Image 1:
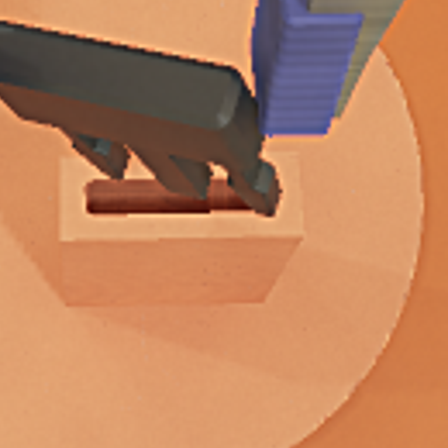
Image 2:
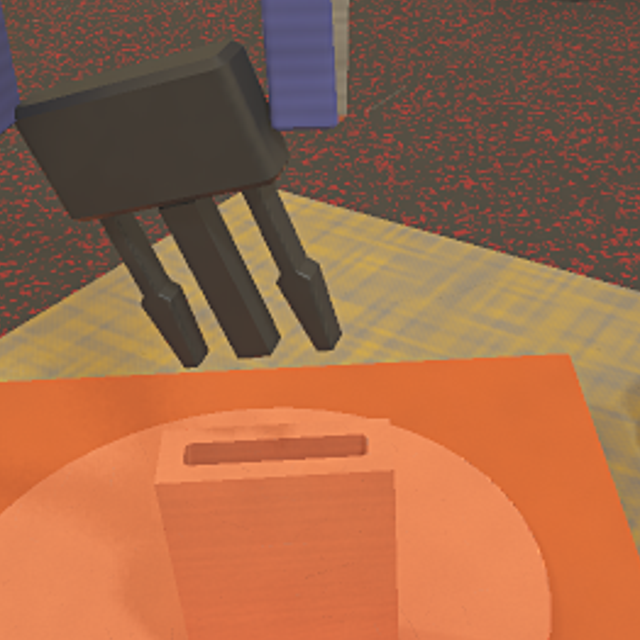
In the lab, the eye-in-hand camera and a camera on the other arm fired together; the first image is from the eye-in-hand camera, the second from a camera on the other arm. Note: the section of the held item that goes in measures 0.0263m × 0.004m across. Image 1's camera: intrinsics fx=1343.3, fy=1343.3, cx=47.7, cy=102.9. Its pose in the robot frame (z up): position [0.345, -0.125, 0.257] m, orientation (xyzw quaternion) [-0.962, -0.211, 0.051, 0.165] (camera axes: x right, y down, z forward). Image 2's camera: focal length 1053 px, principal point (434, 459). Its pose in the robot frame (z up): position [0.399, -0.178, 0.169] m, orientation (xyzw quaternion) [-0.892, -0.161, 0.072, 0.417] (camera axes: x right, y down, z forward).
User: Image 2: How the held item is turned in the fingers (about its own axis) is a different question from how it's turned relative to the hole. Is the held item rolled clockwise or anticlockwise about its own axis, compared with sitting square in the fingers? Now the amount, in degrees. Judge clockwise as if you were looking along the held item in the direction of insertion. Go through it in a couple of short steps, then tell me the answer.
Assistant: Across its lower end, its midline runs from (189, 360) to (338, 341)
Square in the fingers, that would run from (181, 378) to (343, 323)
So it's rolled about 21° clockwise
=> 21° clockwise

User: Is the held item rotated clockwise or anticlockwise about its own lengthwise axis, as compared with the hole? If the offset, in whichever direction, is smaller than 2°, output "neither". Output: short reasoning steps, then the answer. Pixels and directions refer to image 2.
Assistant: Across its lower end, its midline runs from (189, 360) to (338, 341)
Matched to the hole, that would run from (181, 377) to (343, 323)
So it's rolled about 21° clockwise
=> clockwise

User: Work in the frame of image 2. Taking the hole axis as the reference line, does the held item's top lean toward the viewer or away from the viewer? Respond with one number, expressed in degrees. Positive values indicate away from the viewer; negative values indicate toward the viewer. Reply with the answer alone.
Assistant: 4

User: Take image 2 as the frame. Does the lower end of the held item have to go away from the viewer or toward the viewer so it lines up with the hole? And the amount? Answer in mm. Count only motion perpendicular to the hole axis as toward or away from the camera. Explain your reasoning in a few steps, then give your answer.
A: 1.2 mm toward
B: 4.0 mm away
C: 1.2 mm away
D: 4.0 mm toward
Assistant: Image 2: lower end at (261, 351), hole at (276, 449)
Image 1: lower end at (191, 182), hole at (180, 195)
Let g be the gap along the axis, d the offset away from image 2's camera, and s the offset to the right in image 2
s ≈ -0.5 mm
In image 2 it looks 13.6 mm out along the axis: 0.78 g + 0.63 d = 13.6
In image 1 it looks 2.0 mm out along the axis: 0.28 g + 0.9 d + 0.34 s = 2.0
Solving: g = 20.7 mm, d = -4.0 mm
=> B

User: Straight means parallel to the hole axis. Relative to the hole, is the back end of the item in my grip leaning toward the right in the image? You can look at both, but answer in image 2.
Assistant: No

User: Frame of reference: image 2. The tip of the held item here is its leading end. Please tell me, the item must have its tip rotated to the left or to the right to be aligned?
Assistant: To the left.
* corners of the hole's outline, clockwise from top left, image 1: (84, 180), (274, 176), (276, 211), (85, 215)
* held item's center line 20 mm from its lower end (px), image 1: (149, 130)
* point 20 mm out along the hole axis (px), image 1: (190, 154)
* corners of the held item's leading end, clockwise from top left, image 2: (195, 351), (343, 332), (333, 350), (183, 368)
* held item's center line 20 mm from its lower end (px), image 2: (195, 222)
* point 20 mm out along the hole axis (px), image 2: (263, 338)
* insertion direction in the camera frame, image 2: [-0.01, 0.77, 0.64]
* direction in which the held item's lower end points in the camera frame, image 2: [0.31, 0.74, 0.60]
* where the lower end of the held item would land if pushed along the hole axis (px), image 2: (275, 467)
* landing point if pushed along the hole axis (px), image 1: (181, 223)
